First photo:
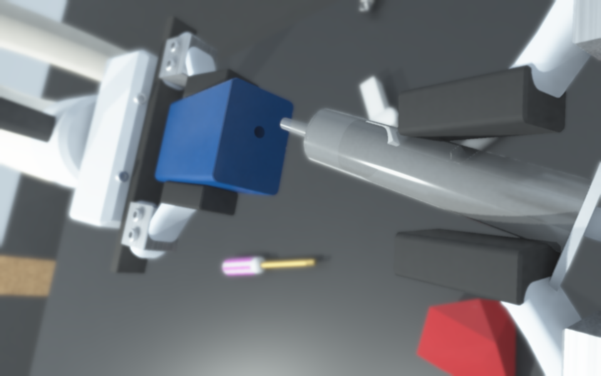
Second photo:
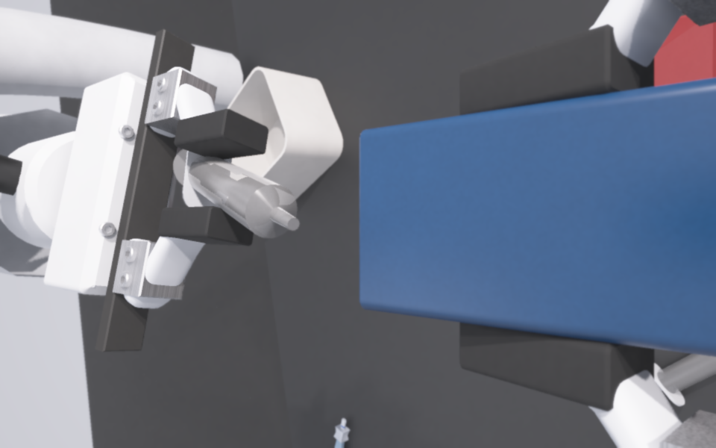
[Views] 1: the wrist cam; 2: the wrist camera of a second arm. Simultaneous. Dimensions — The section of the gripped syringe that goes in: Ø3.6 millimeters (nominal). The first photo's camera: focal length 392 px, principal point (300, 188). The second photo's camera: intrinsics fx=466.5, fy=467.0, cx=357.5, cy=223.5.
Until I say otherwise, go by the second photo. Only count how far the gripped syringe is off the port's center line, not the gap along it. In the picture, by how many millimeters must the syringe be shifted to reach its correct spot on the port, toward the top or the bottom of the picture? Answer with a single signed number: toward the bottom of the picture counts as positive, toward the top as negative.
+1.5 mm

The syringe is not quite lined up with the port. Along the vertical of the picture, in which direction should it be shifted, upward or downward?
Downward

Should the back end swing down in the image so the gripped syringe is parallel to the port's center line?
yes

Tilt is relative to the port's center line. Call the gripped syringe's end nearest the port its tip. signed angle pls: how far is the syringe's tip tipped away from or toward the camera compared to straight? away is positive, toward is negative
-19°

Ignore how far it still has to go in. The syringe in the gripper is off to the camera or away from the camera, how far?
To the camera, 6.5 mm.

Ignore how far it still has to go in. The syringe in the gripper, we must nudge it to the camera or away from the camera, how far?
Away from the camera, 6.5 mm.

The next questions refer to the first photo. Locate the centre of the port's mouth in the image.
(259, 132)

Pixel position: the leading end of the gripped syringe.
(284, 123)

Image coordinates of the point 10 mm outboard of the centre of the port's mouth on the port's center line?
(277, 129)

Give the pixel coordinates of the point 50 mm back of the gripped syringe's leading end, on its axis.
(475, 184)

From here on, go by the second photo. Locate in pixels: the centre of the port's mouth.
(396, 232)

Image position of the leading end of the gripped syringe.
(293, 224)

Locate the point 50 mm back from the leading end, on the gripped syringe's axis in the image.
(224, 183)

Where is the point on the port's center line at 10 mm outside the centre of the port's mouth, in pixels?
(357, 231)

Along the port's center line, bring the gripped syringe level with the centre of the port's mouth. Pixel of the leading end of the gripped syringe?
(378, 224)

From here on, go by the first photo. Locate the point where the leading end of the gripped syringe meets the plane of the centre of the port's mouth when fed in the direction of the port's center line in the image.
(241, 130)

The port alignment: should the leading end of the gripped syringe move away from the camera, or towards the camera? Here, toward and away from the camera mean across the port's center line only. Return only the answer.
away

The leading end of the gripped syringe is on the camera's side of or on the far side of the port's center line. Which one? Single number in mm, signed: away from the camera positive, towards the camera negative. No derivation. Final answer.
-6.6
